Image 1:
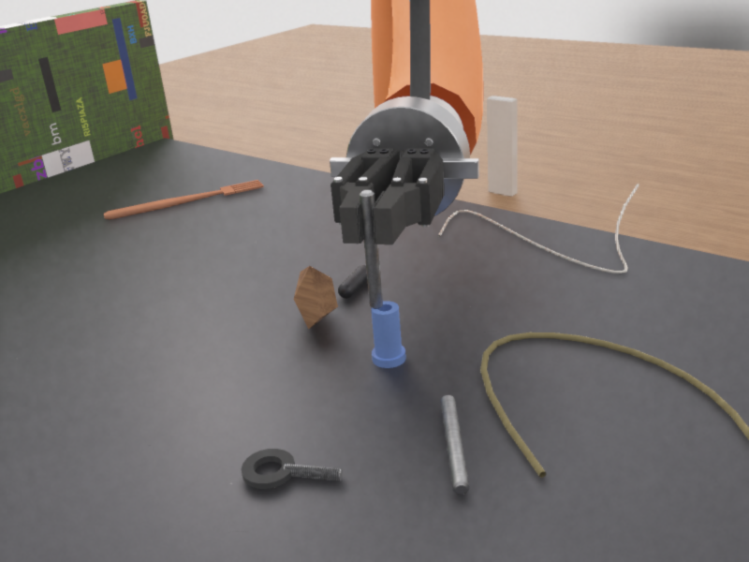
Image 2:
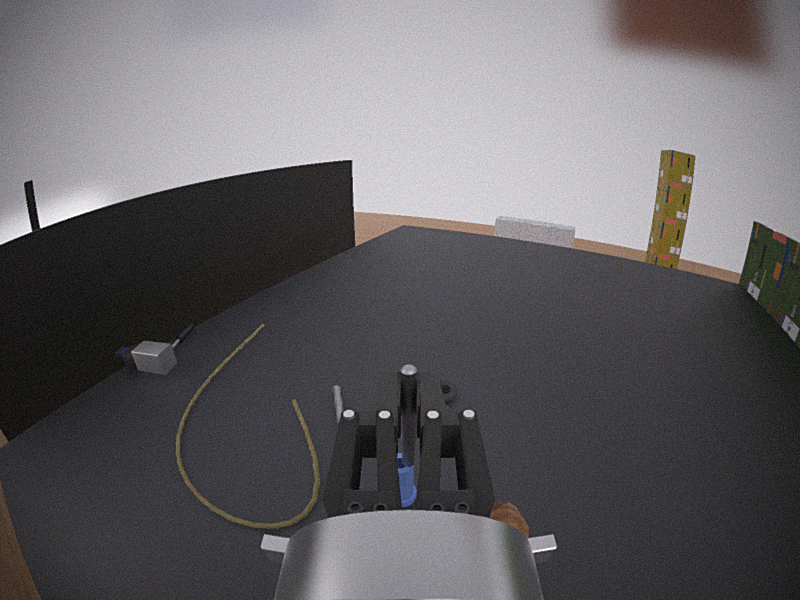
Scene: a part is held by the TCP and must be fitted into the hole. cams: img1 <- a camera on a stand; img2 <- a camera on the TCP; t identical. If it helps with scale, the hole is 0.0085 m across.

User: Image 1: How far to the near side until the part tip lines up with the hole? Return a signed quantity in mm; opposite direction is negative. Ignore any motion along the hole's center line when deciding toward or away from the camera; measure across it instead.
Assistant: 1.7
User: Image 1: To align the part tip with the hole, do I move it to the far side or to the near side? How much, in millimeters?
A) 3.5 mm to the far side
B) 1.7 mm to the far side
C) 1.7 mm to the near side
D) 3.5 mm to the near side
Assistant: C
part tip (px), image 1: [376, 306]
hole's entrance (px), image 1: [384, 307]
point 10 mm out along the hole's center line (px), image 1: [383, 292]
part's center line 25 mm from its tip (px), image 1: [373, 267]
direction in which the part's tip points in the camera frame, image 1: [0.08, 0.89, 0.45]
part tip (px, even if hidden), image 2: [408, 463]
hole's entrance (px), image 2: [400, 463]
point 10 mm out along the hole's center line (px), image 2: [400, 452]
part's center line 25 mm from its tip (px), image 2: [408, 434]
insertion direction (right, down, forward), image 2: [0.00, 0.91, 0.42]
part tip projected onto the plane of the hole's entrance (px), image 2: [408, 463]
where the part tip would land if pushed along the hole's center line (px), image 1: [376, 307]
